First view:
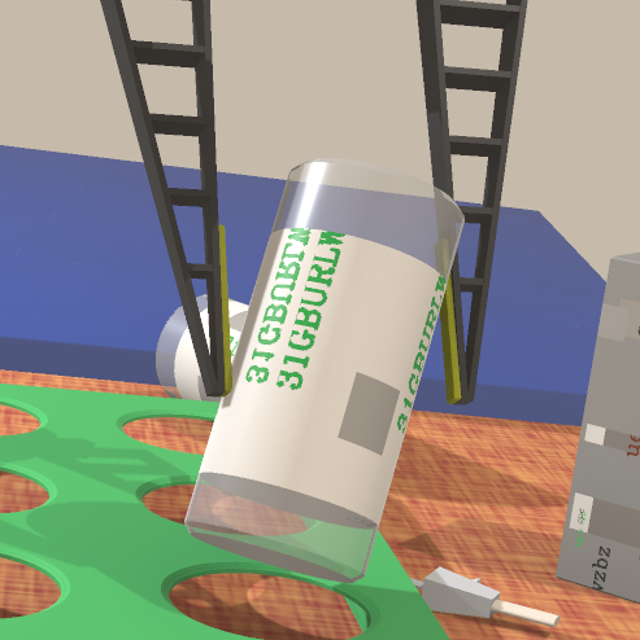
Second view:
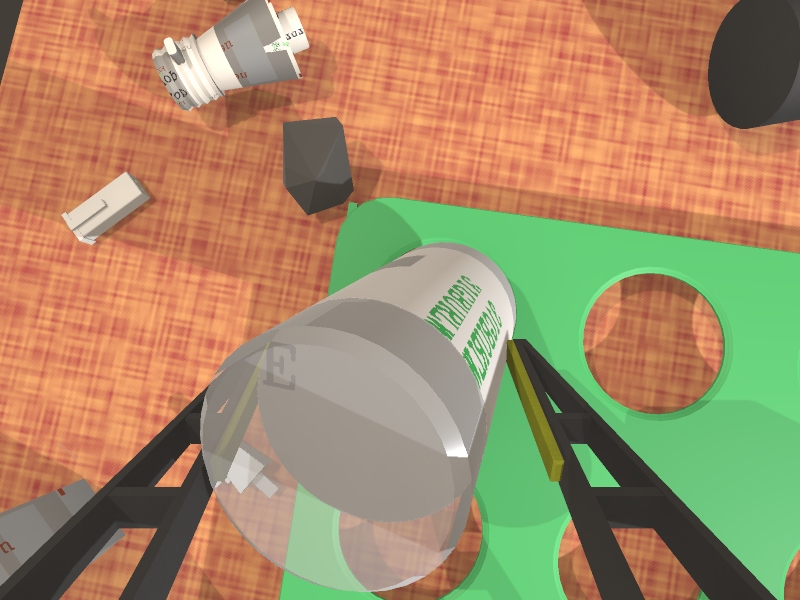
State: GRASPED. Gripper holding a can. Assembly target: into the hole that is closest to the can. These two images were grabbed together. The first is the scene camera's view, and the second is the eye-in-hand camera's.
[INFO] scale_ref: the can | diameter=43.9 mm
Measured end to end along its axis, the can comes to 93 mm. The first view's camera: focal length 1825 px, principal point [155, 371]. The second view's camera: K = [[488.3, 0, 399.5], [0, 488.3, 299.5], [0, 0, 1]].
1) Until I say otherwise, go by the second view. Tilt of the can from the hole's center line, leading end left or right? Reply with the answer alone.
right
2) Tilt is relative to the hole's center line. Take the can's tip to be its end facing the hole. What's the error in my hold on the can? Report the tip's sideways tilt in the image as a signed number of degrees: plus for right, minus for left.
16°
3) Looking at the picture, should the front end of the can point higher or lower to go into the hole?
lower
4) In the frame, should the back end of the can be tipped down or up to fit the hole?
up
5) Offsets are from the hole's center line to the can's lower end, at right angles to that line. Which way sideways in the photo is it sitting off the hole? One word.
right
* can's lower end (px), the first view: [271, 557]
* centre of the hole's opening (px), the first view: [270, 600]
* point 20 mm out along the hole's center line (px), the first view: [281, 519]
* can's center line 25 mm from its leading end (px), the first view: [301, 456]
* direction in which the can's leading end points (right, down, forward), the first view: [-0.29, 0.94, -0.17]
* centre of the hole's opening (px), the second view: [440, 311]
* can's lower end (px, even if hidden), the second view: [446, 309]
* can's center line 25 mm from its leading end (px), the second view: [428, 333]
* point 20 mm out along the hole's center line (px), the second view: [445, 307]
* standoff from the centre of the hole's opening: 10.6 mm
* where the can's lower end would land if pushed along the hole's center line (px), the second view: [444, 311]
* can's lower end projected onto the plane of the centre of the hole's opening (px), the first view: [265, 600]
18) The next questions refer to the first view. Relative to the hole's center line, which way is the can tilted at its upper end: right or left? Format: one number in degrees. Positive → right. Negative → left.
8
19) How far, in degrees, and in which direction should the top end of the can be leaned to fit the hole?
8° to the left
